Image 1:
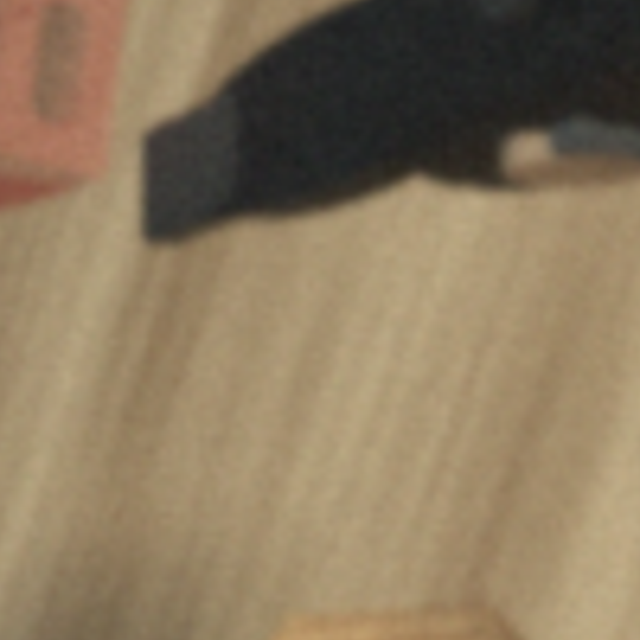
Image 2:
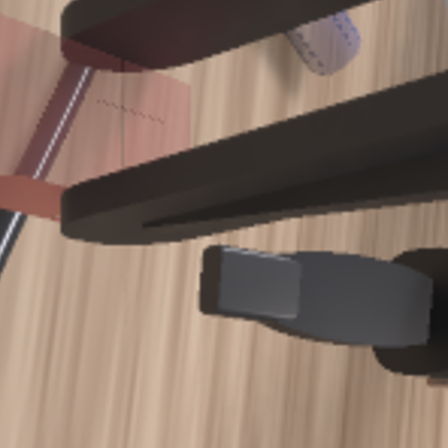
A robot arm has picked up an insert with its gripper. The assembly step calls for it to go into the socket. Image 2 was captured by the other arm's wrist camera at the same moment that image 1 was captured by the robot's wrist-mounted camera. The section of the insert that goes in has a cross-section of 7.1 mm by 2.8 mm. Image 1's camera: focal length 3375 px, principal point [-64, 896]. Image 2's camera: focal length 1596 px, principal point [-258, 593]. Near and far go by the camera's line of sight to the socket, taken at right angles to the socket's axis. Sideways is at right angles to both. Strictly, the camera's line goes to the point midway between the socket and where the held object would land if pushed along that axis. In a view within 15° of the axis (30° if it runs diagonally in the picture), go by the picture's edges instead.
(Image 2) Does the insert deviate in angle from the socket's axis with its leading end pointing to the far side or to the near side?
far side
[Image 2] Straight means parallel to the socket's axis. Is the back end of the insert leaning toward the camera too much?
Yes
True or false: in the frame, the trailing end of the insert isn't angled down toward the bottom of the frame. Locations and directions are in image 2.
True
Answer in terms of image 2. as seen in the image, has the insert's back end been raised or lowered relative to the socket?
it's been raised.
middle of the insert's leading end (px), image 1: [160, 188]
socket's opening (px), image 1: [59, 62]
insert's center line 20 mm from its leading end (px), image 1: [322, 115]
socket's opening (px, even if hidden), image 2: [151, 162]
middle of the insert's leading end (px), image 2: [210, 279]
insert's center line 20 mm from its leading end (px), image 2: [332, 298]
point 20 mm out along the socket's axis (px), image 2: [262, 196]
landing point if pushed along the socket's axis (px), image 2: [142, 263]
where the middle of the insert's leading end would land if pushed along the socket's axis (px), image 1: [55, 218]
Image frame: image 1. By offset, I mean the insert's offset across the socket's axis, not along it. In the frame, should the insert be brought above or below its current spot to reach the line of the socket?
Above
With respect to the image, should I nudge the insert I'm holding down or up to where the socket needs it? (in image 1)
up
